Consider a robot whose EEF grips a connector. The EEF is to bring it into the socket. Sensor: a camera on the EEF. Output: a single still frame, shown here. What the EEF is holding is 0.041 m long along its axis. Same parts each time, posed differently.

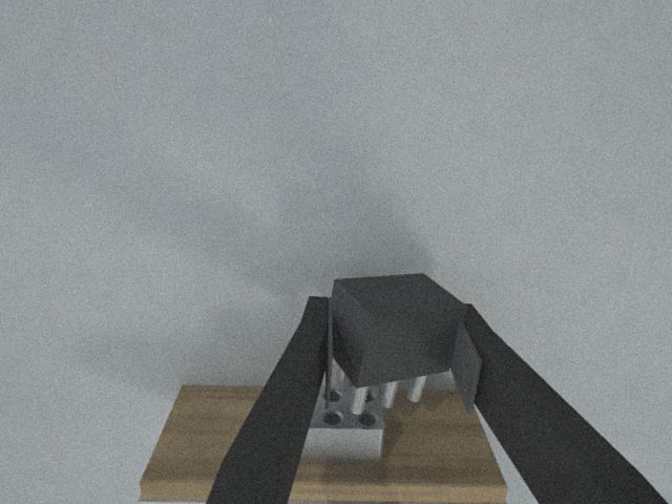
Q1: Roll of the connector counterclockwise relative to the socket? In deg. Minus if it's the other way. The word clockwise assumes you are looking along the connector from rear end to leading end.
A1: +25

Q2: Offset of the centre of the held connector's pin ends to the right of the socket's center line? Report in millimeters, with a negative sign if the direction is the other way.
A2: +16

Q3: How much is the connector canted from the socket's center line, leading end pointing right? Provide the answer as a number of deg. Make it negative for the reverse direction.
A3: -7

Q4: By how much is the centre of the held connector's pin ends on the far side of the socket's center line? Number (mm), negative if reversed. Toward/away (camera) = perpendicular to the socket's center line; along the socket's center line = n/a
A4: +6

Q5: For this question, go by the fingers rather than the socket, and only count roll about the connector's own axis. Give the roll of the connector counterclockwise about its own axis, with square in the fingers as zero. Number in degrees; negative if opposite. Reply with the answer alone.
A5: +25
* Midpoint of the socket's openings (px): (332,405)

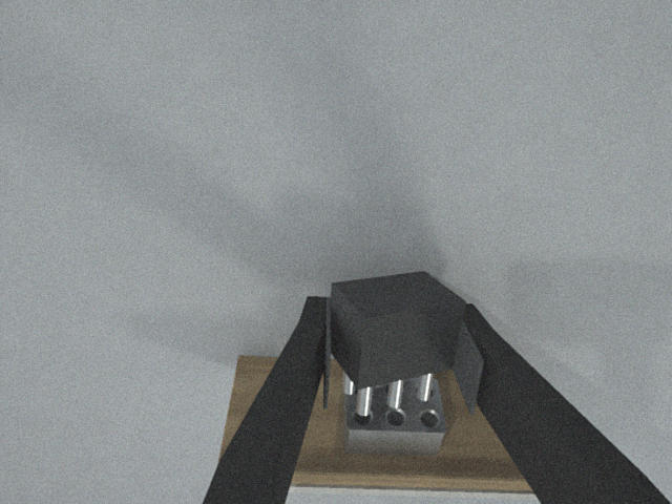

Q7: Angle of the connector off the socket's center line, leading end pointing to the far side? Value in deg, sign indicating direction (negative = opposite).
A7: -17

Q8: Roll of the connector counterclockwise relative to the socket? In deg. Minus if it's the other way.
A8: +22

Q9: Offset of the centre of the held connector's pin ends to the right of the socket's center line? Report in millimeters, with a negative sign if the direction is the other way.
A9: -4

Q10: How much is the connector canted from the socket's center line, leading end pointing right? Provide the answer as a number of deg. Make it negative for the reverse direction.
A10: +4

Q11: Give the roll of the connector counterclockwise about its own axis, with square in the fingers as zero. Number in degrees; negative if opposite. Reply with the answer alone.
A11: +22
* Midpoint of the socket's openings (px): (394,402)

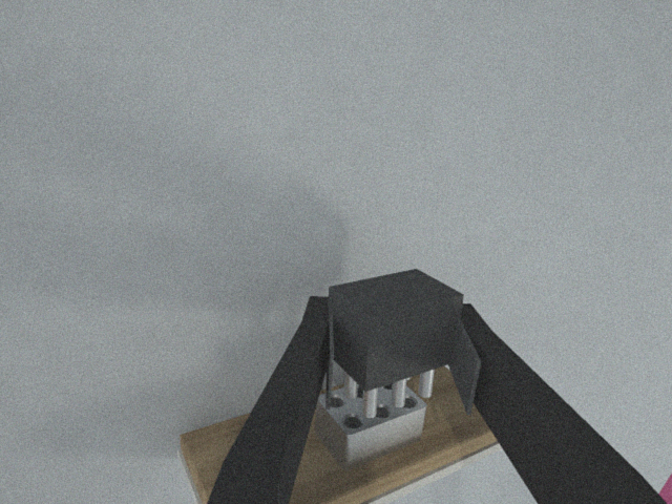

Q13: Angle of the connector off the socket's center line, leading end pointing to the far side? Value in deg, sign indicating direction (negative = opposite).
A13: -1

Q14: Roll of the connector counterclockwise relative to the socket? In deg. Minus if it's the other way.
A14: -1

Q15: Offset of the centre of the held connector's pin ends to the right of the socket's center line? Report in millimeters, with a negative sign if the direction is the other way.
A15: +6

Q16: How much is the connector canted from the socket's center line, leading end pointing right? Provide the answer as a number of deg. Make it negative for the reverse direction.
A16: +2

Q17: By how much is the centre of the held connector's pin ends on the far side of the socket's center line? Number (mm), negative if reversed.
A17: -2

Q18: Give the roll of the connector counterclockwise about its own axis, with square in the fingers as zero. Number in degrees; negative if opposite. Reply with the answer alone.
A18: +29
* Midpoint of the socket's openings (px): (371,401)

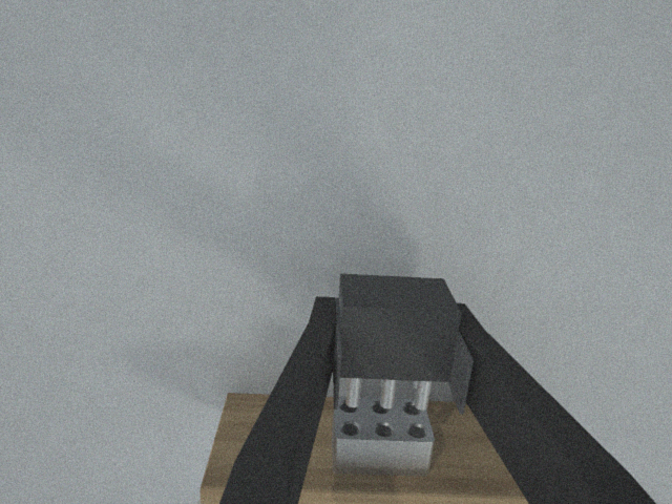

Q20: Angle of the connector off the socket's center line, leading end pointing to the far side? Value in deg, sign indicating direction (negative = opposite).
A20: 0

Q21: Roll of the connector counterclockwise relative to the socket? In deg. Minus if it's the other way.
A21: 0

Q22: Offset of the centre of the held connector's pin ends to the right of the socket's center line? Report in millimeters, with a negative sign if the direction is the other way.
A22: 0

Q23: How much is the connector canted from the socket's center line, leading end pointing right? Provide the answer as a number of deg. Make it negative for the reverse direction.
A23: 0

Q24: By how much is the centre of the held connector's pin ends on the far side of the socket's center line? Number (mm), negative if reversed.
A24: 0

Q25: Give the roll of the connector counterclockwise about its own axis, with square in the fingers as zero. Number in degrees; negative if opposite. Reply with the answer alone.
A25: 0
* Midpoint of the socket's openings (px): (382,418)

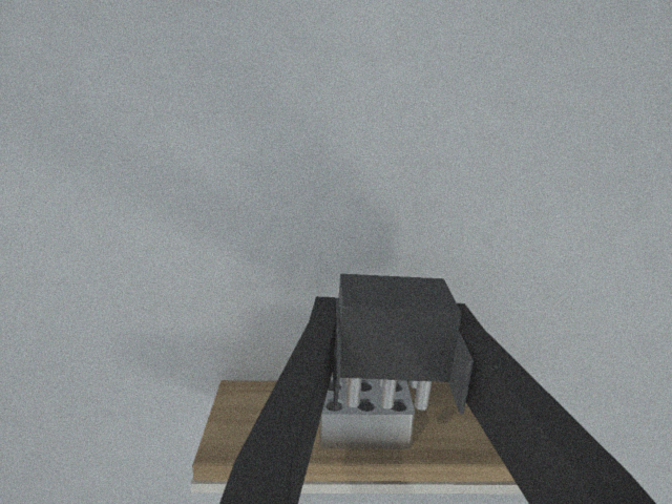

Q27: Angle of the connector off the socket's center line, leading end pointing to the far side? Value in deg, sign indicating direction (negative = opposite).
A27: +1

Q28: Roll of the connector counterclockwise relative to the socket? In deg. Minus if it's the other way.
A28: 0

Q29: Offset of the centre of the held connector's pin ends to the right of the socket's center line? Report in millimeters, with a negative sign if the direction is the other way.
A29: +7

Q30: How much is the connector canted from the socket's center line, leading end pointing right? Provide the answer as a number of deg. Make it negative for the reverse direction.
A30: -2

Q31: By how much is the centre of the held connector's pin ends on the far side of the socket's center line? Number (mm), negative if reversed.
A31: -10

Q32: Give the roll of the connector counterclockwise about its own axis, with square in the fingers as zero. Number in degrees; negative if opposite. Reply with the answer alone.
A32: 0
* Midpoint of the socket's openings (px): (365,395)

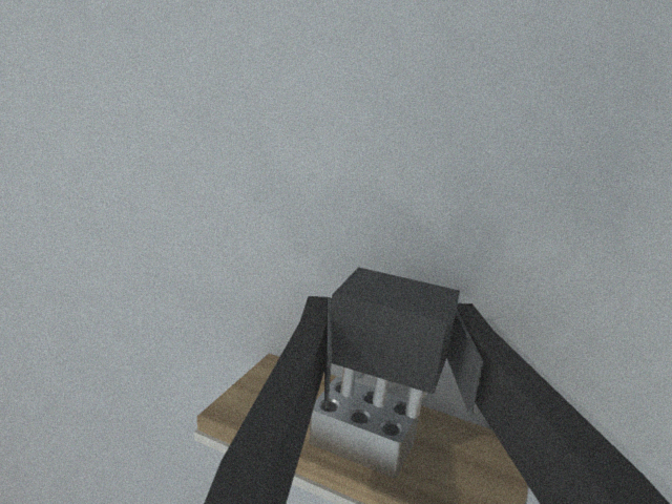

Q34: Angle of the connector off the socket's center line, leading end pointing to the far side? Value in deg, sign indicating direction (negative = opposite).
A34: 0

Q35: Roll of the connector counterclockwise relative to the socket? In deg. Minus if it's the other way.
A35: +4

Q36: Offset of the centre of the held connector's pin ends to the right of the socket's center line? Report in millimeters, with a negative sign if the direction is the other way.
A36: +6

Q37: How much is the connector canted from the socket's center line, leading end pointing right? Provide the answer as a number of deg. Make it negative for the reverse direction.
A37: -1

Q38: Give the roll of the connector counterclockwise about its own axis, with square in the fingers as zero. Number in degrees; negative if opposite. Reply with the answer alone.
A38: -23
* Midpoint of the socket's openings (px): (366,406)

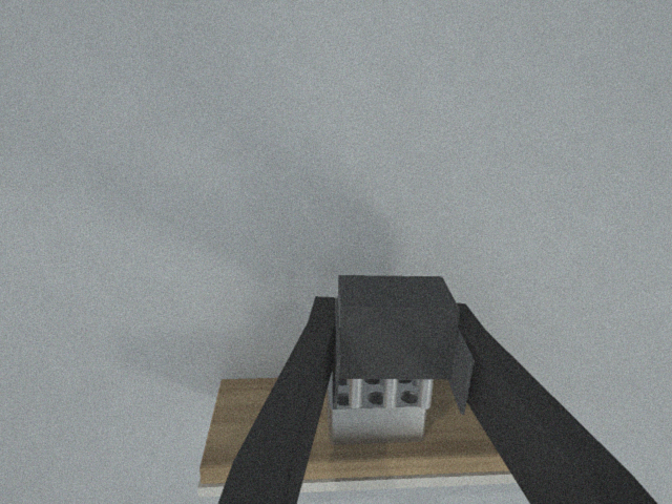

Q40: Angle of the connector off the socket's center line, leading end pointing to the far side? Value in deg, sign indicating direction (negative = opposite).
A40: 0

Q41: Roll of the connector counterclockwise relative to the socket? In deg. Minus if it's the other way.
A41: -3

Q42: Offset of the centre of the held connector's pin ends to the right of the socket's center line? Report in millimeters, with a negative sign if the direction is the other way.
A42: +5

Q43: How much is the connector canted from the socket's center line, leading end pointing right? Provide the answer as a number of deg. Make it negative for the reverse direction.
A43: -1

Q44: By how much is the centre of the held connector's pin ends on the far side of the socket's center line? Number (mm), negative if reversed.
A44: -7

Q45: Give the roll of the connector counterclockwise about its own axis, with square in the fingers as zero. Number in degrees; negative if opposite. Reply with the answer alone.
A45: 0
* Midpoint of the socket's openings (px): (375,388)

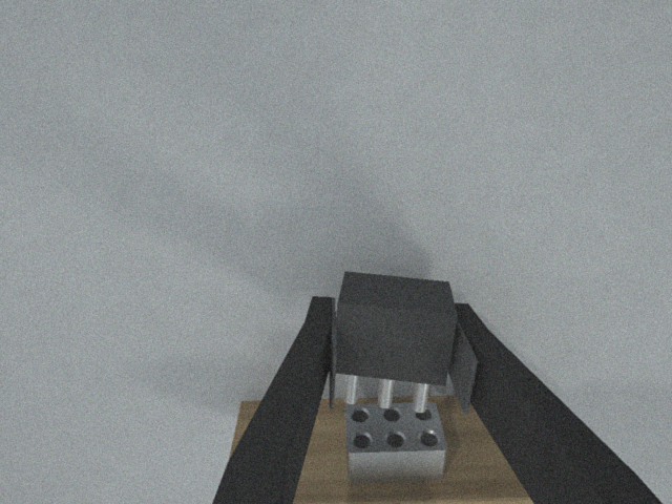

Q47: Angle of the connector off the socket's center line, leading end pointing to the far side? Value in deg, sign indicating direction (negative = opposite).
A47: -6

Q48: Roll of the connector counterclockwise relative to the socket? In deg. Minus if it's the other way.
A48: -7

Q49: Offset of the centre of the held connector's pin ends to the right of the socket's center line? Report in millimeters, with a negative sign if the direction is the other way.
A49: -4

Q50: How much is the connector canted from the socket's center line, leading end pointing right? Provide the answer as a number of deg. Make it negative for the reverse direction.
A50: -4

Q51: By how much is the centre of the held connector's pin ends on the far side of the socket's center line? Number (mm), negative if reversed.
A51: +3

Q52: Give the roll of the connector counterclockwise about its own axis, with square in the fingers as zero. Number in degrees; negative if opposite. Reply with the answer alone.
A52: -7
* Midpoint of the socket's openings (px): (393,426)
